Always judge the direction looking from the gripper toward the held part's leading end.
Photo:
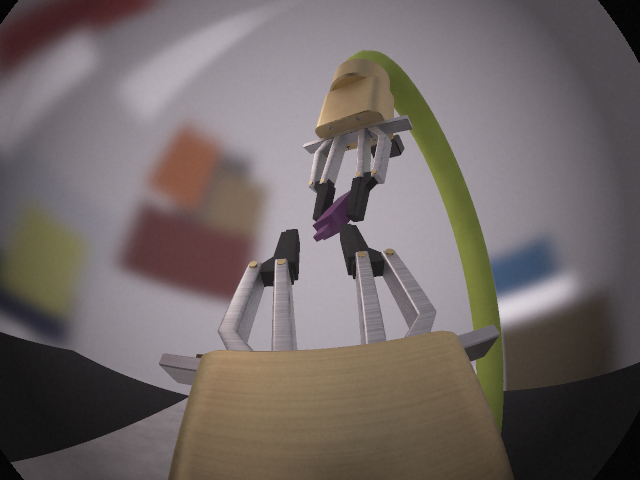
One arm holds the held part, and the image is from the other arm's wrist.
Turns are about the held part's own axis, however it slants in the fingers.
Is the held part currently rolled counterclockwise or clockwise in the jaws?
clockwise
